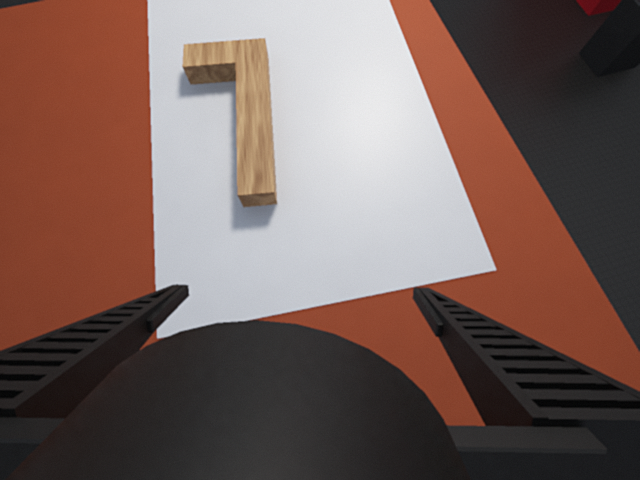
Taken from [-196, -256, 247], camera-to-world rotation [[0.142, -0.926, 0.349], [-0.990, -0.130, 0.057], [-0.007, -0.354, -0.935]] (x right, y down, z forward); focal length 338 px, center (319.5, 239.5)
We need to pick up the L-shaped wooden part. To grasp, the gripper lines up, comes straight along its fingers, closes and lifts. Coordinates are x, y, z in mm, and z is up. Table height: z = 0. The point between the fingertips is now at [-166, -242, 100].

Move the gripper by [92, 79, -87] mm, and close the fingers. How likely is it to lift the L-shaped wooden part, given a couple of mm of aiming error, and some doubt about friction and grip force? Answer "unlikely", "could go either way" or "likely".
likely
